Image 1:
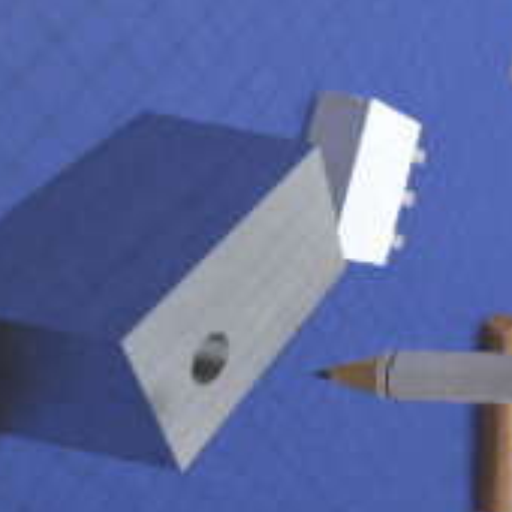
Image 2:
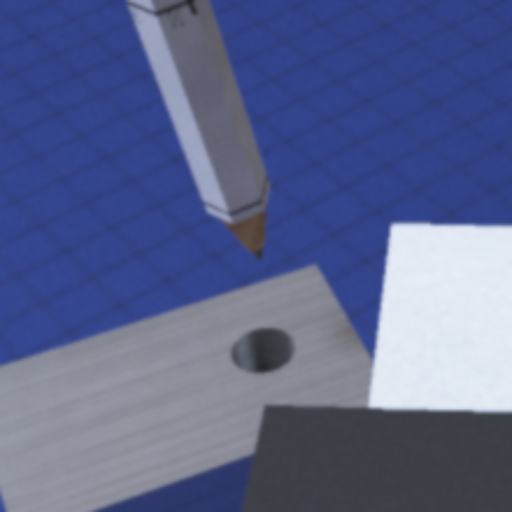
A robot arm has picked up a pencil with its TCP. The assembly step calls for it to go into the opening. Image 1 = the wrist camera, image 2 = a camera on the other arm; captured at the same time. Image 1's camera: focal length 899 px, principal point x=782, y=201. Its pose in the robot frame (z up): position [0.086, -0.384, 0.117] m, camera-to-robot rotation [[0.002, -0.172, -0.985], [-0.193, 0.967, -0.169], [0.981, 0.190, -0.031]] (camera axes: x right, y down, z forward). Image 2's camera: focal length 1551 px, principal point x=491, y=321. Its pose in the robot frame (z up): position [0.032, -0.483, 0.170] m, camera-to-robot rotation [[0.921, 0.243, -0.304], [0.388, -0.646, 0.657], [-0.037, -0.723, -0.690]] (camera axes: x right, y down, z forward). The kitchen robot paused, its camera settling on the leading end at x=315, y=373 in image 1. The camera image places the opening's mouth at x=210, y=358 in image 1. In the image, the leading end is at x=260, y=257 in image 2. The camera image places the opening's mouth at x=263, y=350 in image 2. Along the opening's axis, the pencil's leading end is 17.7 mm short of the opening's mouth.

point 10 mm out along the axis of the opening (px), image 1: x=274, y=371
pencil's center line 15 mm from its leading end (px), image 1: x=416, y=376
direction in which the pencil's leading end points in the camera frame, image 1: [-1.00, -0.03, -0.01]
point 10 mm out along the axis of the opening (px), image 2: x=252, y=292
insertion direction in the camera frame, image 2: [0.04, 0.72, 0.69]
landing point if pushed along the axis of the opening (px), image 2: x=279, y=363
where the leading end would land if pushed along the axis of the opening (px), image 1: x=200, y=350
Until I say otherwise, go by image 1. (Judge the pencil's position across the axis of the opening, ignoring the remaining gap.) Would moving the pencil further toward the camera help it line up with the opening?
No
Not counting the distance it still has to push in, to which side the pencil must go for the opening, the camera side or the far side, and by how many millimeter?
To the far side, 3 mm.
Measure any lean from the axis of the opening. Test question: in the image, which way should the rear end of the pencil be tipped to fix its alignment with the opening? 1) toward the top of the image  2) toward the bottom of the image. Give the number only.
2
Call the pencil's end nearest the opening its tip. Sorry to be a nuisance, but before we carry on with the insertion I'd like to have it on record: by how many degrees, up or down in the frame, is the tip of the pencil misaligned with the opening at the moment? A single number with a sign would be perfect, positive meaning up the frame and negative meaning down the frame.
-10°
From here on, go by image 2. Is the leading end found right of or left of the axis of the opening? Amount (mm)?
2 mm right
